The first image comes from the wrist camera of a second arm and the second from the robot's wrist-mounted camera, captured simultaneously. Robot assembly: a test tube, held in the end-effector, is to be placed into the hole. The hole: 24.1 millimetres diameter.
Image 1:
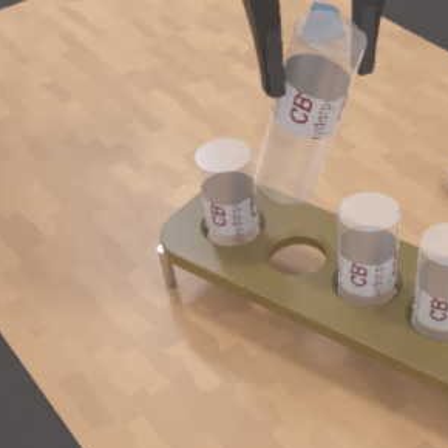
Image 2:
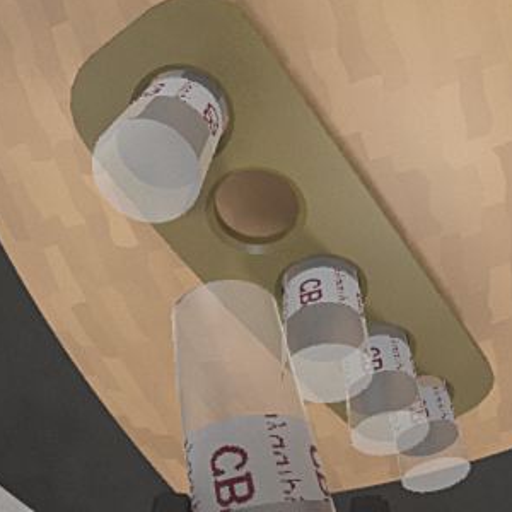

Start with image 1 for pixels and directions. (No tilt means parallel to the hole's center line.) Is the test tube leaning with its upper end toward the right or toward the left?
Its upper end is leaning toward the right.
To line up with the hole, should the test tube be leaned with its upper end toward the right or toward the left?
Its upper end should be leaned toward the left.
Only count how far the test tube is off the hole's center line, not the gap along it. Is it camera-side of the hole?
Yes.
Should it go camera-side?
No.
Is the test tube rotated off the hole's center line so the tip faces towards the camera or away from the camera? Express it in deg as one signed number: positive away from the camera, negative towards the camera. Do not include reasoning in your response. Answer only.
7
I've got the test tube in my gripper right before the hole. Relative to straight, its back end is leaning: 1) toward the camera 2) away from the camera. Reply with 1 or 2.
1
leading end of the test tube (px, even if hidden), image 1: (284, 184)
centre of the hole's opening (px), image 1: (297, 251)
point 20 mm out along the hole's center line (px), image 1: (294, 212)
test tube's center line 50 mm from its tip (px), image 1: (320, 68)
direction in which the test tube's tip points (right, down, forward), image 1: [-0.23, 0.53, 0.81]
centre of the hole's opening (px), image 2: (255, 212)
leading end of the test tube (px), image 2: (223, 311)
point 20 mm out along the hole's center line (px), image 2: (250, 252)
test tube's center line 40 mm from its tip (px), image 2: (257, 484)
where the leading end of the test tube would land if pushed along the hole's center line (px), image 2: (239, 223)
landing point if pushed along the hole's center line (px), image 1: (289, 260)
